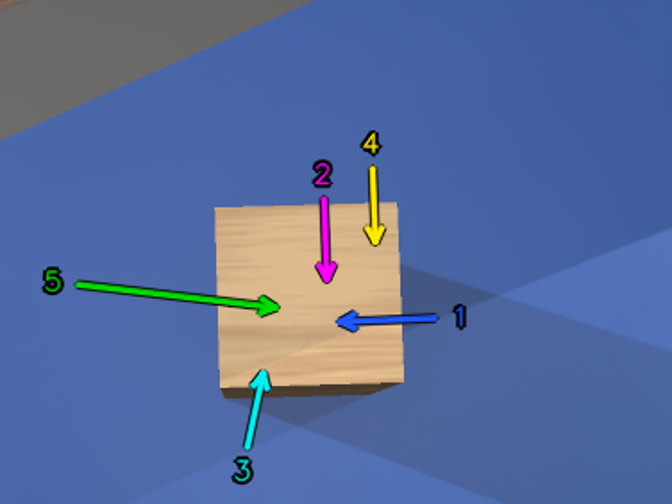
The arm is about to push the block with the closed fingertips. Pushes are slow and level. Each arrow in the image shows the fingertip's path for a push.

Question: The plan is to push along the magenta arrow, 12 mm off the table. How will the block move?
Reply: It slides, and turns clockwise by about 10° (seen from above).
